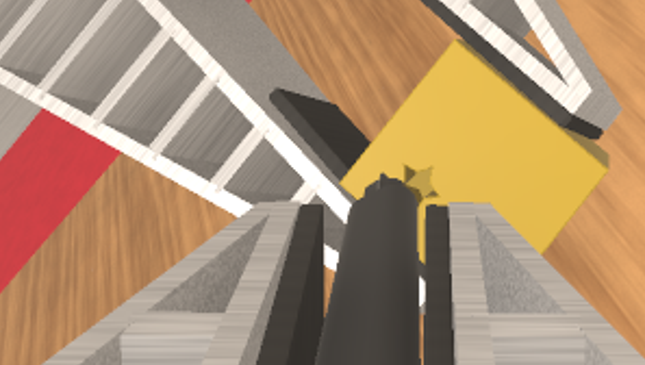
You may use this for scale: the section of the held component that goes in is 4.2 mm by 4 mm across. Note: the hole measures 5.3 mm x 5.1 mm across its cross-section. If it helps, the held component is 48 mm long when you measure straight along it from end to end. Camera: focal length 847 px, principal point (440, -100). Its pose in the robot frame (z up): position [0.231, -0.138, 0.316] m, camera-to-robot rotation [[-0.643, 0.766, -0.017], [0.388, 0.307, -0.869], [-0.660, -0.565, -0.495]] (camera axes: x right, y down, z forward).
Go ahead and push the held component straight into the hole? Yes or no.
No. Tilt the held component's back end 11° to the left and 21° toward the top of the picture, pivoting on its tip. Roll it 24° anticlockwise, as seen from its back end. Move the held component 2.2 mm to the right and 1.1 mm toward the bottom of the picture. Then push it straight in.
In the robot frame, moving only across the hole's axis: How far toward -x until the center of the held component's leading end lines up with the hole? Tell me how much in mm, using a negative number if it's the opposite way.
0.6
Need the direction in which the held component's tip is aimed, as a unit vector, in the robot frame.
[-0.15, -0.91, -0.38]
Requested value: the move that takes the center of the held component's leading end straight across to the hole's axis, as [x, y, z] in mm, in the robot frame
[-0.6, 1.7, -1.7]
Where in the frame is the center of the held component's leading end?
(385, 183)
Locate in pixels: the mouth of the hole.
(416, 186)
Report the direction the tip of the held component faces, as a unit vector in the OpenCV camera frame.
[-0.01, -0.18, 0.98]
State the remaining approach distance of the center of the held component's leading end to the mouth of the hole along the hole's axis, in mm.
Unclear when looking along the axis: roughly 0 to 10 mm. A side view would settle it.
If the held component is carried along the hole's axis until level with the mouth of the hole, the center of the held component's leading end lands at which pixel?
(398, 175)
